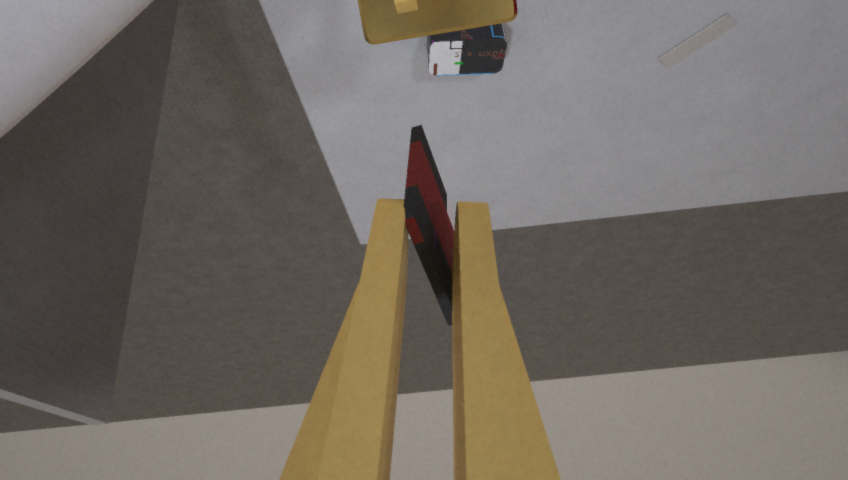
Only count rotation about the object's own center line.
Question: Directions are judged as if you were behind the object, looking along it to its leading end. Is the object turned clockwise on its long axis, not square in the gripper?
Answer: no

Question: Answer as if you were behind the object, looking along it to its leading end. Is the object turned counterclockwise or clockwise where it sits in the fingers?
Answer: counterclockwise

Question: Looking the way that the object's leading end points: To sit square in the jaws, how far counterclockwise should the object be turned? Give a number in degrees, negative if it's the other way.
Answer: -20

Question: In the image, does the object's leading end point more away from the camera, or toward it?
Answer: away

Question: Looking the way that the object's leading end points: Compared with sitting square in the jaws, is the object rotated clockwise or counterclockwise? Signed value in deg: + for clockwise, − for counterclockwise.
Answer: -20
